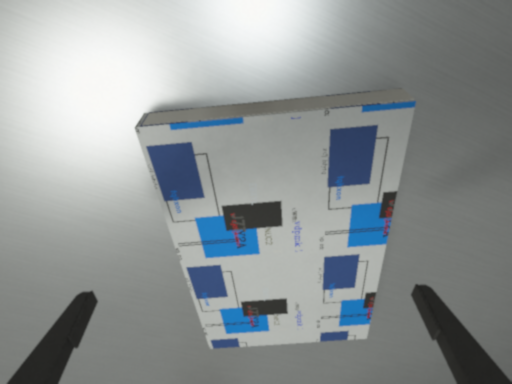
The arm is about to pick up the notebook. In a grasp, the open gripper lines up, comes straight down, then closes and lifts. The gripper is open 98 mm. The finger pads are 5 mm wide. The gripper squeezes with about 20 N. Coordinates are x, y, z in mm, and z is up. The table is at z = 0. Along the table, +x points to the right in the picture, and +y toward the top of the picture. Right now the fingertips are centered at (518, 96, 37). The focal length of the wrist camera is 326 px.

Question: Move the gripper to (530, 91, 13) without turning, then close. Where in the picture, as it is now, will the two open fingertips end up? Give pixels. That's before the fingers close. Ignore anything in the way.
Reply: (156, 248) and (415, 243)

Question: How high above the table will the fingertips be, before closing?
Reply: 13 mm

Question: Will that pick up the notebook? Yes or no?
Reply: No
